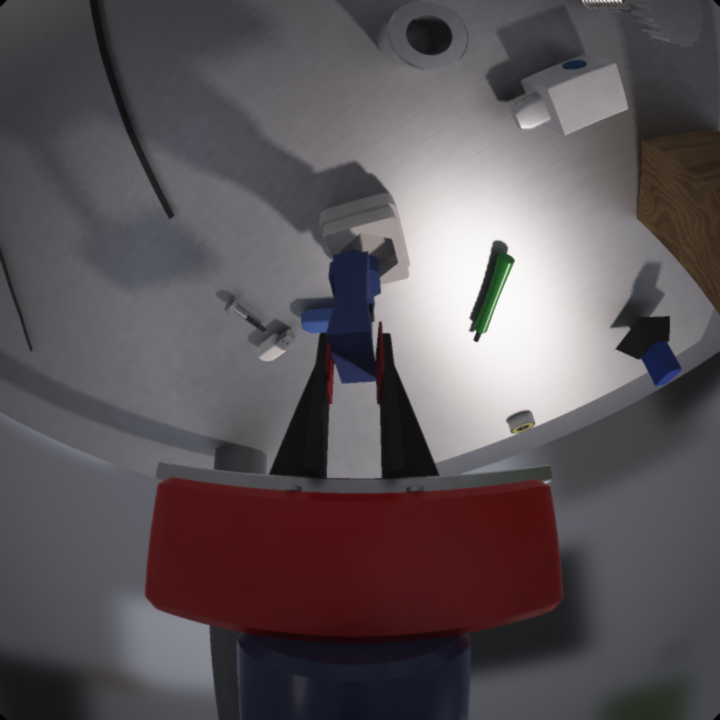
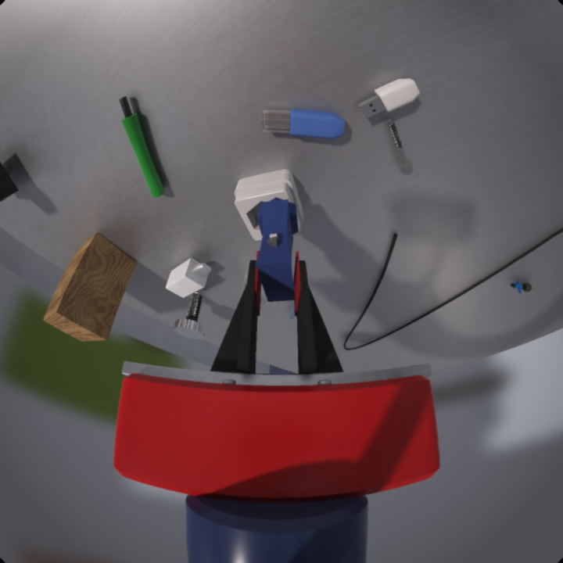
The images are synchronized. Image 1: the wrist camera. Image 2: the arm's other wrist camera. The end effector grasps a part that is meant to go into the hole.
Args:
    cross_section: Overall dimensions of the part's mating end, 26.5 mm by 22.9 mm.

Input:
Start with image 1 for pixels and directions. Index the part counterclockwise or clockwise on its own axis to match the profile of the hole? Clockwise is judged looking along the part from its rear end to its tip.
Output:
counterclockwise
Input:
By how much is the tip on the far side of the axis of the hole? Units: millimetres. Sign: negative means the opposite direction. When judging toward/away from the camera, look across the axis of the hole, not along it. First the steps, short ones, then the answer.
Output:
Image 1: tip at [355, 269], hole at [369, 257]
Image 2: tip at [278, 213], hole at [268, 218]
Let g be the gap along the axis, d the offset away from image 1's camera, and s the offset to the right in image 1
s ≈ -7.2 mm
In image 1 it looks 4.4 mm out along the axis: 0.59 g + 0.81 d + 0.03 s = 4.4
In image 2 it looks -4.3 mm out along the axis: 0.68 g - 0.71 d + 0.19 s = -4.3
Solving: g = 0.9 mm, d = 5.0 mm
Answer: 5.0
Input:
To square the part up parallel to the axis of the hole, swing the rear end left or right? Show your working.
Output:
Tip at [355, 269]
50 mm back along its center line: [354, 352]
If it were straight, that would be at [363, 349]
The difference has a component of 9.3 px left
At about 2.61 px/mm, that's 9.3 / 2.61 = 3.6 mm
Its rear end leans asin(3.6 / 50) = 4° that way, so its tip points right
Answer: right
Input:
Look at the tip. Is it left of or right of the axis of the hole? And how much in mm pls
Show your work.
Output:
Tip at [355, 269], hole at [369, 257]
Gap along the axis ≈ 1.0 mm
Pushed straight in, it lands at [355, 268]
Its miss has a component of 14.9 px left
Scale that way ≈ 2.06 px/mm
Offset = 14.9 / 2.06 = 7.2 mm
Answer: 7.2 mm left
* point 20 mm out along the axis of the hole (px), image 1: [373, 284]
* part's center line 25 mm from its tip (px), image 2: [278, 241]
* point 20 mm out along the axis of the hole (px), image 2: [265, 240]
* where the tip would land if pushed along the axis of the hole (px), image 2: [278, 212]
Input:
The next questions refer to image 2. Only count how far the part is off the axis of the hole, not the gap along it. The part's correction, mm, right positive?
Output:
-5.9 mm
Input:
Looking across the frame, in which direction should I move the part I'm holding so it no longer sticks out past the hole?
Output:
To the left.
